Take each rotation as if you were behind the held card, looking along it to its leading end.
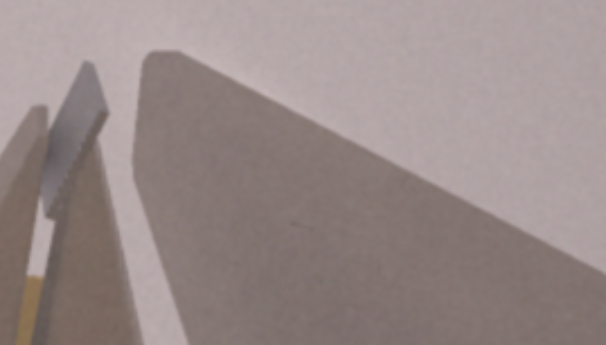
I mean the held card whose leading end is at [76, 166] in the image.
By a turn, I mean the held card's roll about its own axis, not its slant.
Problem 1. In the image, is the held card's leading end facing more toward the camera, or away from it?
Toward

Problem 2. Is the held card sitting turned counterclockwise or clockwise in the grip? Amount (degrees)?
Counterclockwise, 18 degrees
